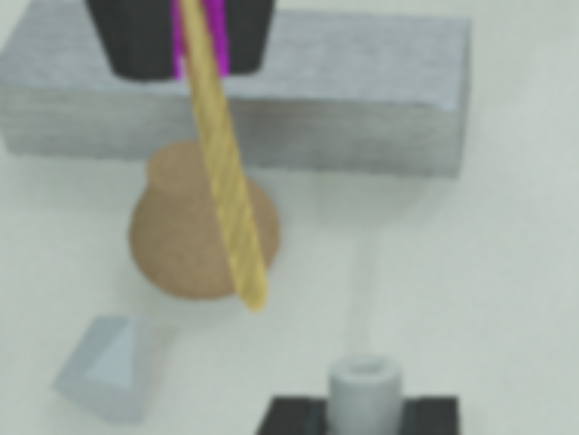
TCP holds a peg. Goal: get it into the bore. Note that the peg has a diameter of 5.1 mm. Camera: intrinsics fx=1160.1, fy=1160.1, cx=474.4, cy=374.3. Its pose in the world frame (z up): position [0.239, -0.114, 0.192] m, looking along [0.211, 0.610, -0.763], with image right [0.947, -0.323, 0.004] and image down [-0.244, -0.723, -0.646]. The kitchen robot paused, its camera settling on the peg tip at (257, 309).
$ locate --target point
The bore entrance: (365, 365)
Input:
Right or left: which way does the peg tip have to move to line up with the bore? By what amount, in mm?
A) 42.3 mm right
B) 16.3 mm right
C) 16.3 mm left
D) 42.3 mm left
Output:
B
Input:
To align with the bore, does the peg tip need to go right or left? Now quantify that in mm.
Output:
Right, 16.3 mm
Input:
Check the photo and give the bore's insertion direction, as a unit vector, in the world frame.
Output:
[-0.16, -0.47, -0.87]
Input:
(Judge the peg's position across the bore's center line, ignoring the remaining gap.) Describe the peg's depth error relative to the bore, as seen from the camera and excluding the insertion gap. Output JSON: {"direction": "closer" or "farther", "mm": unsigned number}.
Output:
{"direction": "farther", "mm": 24.3}
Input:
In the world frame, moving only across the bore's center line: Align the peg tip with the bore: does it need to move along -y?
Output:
Yes
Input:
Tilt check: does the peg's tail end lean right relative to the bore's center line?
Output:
No
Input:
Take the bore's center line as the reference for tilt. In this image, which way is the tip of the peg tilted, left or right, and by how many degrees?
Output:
Right, 8.7 degrees
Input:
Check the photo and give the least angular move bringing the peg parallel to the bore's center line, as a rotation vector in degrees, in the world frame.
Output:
[0, 8, -4]
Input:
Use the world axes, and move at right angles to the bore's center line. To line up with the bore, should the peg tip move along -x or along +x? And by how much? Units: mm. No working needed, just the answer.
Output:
+x, 12.7 mm
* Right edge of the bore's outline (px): (383, 365)
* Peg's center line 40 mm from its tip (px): (200, 64)
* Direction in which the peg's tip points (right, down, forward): [0.15, 0.92, 0.38]
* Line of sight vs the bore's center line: 70.7°
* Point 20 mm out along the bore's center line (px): (360, 234)
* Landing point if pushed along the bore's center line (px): (258, 322)
